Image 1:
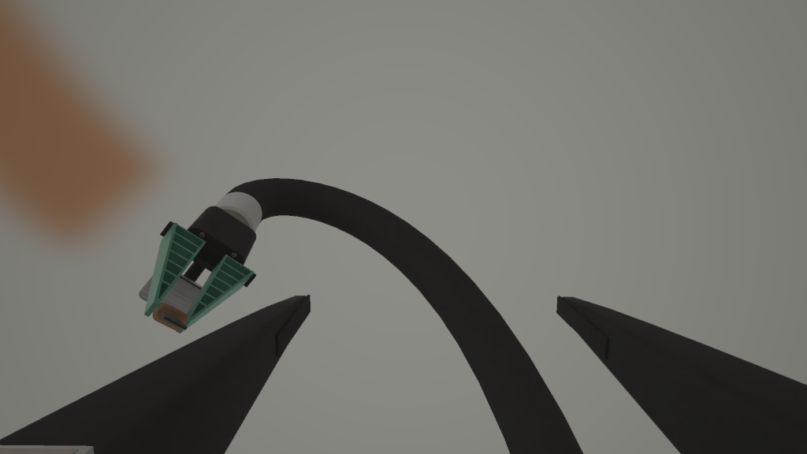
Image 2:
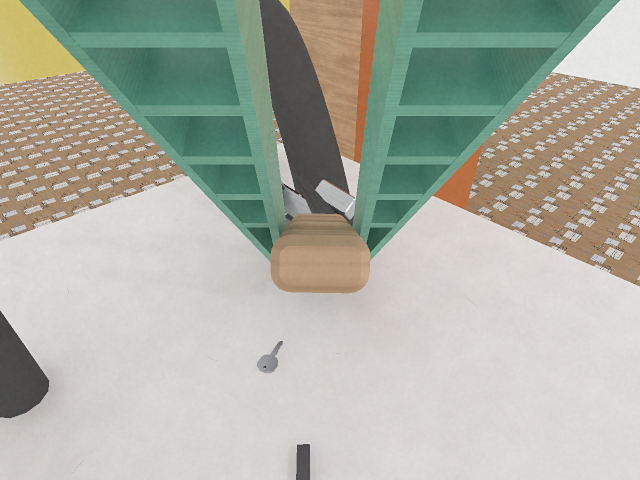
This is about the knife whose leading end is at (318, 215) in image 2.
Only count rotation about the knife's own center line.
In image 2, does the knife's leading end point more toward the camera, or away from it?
Away
